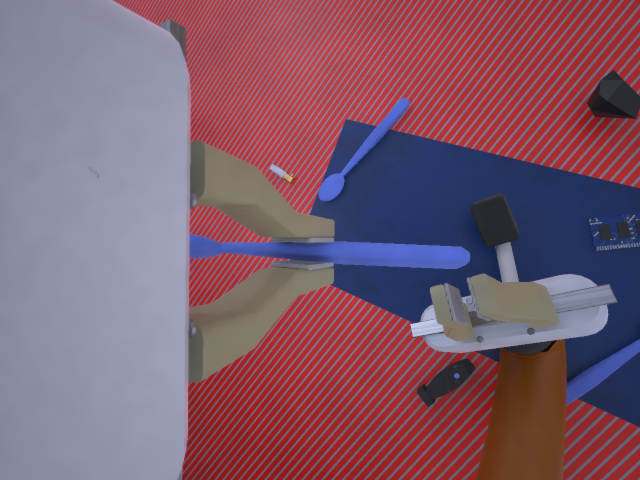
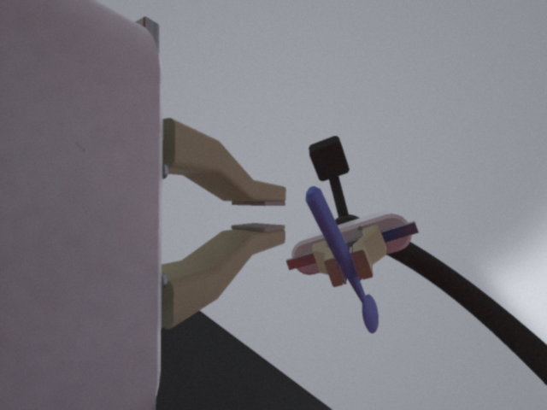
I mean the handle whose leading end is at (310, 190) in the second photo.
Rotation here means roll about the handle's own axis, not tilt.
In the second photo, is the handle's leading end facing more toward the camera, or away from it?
toward

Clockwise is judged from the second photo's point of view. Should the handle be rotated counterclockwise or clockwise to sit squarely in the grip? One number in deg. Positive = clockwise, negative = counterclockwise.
-27

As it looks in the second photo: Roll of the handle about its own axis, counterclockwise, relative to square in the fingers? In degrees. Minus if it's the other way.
-27
